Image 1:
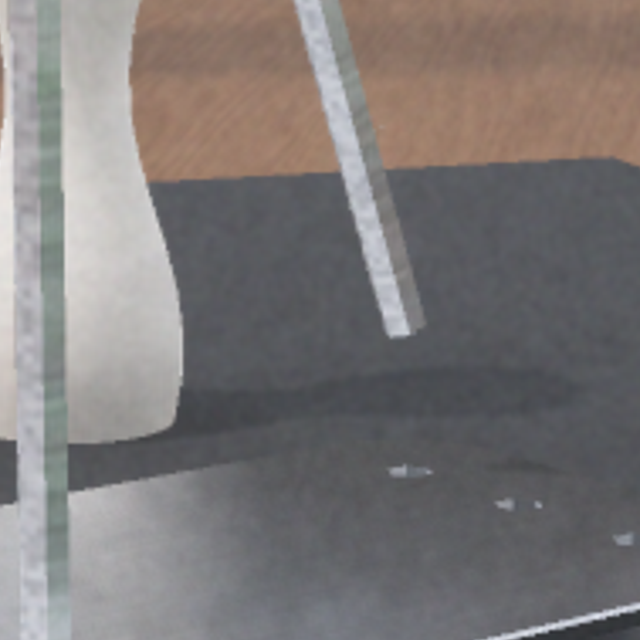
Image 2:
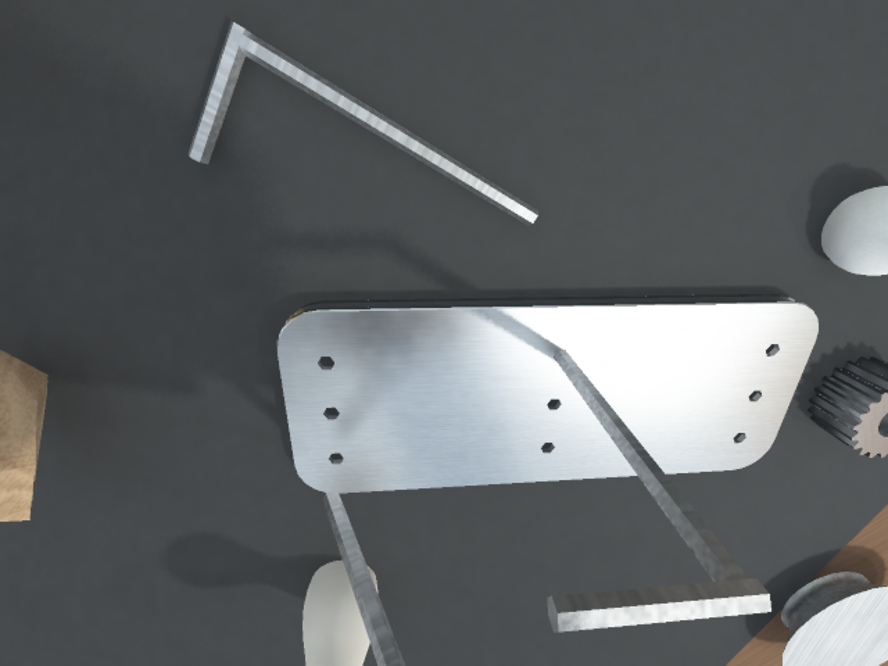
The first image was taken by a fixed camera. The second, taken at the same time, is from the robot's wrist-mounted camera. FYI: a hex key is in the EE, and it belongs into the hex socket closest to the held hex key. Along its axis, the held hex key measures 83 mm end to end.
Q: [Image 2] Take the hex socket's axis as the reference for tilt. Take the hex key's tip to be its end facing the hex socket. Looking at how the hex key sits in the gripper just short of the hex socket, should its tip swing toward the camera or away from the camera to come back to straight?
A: Its tip should swing 8° toward the camera.

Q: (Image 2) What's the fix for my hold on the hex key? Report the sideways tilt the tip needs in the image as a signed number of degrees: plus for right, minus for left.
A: 20°
